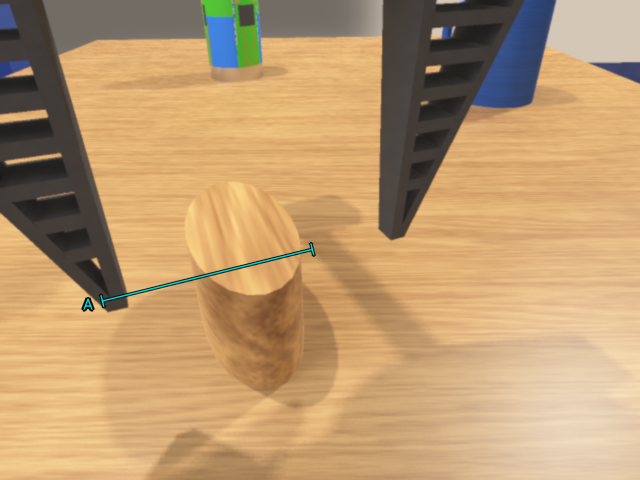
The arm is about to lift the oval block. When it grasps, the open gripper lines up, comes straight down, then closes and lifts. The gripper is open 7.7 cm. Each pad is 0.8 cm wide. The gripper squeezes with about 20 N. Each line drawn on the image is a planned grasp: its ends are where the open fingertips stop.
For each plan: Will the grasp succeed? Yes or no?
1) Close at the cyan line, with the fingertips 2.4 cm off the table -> Yes
